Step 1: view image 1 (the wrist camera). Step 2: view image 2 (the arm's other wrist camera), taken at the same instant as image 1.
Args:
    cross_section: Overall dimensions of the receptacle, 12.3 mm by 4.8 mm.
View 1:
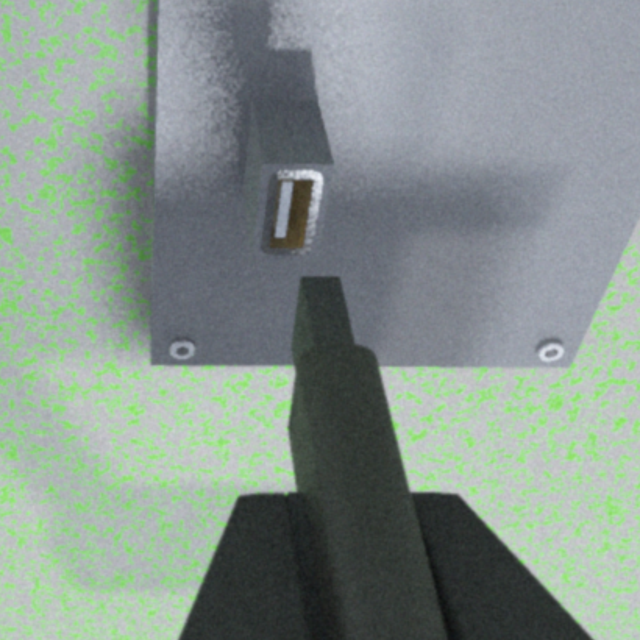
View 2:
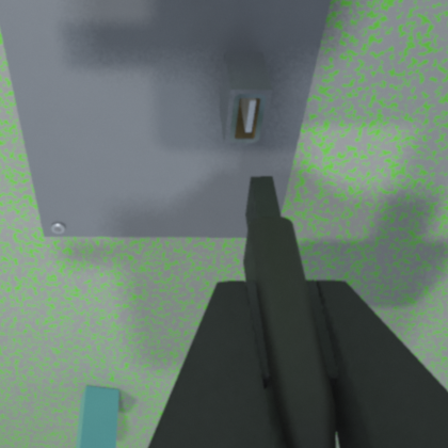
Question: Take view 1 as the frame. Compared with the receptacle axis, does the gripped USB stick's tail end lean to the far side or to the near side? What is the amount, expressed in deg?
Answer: 0 degrees

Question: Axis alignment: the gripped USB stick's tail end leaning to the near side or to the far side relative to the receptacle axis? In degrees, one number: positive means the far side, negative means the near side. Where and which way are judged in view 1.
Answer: 0

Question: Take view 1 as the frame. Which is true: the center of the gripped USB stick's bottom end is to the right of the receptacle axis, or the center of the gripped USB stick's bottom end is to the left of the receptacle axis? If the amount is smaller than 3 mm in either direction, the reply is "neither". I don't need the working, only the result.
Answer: neither

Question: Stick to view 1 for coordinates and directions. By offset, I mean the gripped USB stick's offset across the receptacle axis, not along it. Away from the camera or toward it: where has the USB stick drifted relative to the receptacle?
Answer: Toward it

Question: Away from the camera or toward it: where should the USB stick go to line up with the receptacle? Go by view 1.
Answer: Away from it

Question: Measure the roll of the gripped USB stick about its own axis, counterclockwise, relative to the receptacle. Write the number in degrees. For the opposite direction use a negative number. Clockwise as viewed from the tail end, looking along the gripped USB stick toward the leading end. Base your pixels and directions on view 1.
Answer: 1

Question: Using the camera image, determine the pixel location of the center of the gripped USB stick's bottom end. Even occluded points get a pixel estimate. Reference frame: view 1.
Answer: [314, 312]

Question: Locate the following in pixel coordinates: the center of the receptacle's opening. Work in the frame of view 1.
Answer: [291, 214]

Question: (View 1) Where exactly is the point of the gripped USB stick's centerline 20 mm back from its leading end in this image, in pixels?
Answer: [341, 453]

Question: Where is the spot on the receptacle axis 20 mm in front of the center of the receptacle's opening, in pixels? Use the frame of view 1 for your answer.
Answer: [310, 320]

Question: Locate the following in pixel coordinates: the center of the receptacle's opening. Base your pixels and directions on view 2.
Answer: [247, 119]

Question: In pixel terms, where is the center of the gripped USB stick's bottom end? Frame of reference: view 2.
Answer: [258, 195]

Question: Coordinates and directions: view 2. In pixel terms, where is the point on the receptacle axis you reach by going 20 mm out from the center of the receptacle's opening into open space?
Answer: [258, 181]

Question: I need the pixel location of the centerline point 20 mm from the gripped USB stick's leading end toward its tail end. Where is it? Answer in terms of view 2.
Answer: [273, 278]

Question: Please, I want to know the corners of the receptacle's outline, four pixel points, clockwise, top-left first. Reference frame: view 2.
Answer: [239, 97], [260, 98], [254, 138], [234, 138]

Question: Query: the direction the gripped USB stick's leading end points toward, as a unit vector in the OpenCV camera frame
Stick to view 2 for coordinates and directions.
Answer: [0.00, -0.66, 0.75]

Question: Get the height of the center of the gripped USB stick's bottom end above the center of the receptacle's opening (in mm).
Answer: 21.5

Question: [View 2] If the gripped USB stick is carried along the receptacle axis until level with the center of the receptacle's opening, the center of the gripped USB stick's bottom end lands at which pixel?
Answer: [246, 128]

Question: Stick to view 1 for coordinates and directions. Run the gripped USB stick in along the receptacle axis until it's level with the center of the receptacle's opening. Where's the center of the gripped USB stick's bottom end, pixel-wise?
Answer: [292, 197]
